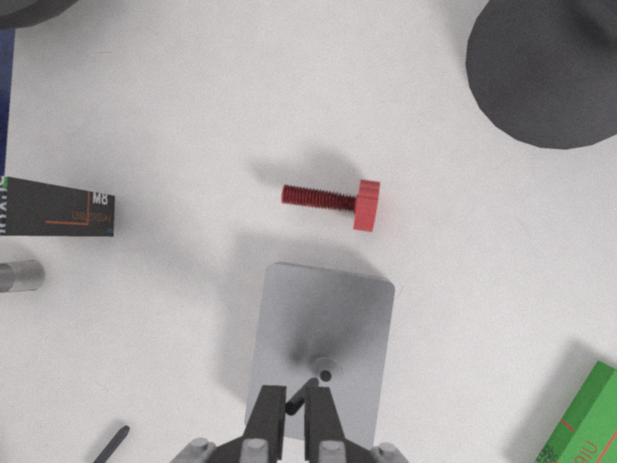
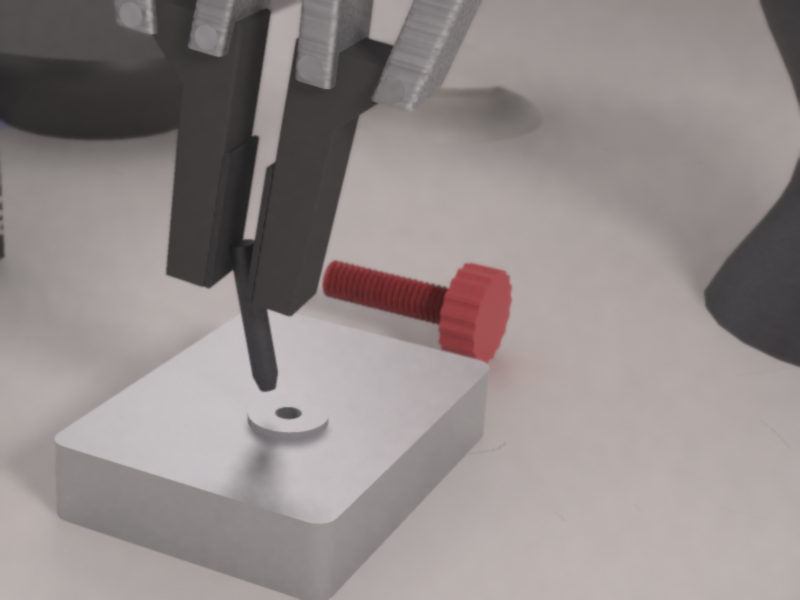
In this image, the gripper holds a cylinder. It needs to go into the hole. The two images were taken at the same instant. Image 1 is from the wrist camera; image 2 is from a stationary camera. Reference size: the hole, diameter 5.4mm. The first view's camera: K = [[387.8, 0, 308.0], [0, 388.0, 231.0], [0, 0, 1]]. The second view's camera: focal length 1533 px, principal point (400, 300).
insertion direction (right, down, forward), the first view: [0.12, 0.02, 0.99]
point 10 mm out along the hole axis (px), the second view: (290, 368)
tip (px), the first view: (315, 381)

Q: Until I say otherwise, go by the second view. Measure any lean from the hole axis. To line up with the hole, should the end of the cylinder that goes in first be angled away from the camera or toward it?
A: away

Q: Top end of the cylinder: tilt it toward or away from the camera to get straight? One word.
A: toward
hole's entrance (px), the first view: (325, 376)
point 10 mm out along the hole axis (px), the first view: (324, 384)
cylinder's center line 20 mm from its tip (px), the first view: (300, 398)
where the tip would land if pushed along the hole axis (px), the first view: (316, 377)
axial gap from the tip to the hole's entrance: 4.9 mm

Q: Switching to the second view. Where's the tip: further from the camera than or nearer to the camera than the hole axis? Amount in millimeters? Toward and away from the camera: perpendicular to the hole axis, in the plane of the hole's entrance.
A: 0.8 mm further

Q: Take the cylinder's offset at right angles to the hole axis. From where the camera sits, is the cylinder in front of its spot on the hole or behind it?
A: behind
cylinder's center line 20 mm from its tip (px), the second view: (250, 294)

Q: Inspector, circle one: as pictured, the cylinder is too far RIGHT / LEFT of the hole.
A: Left
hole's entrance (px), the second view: (288, 413)
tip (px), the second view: (267, 388)

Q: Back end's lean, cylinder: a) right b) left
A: b
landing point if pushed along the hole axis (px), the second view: (267, 410)
